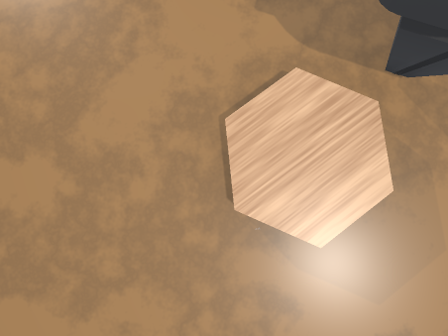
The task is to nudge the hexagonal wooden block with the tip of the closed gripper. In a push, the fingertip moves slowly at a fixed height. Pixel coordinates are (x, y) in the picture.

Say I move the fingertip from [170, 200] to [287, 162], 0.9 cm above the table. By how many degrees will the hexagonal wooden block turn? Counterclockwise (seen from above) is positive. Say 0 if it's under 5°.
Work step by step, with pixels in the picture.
In the picture, it goes mostly right.
The center of mass is at [305, 156].
The push's line passes through the center of mass.
Pushing right, through the center of mass, slides it with almost no turn.
Answer: 0
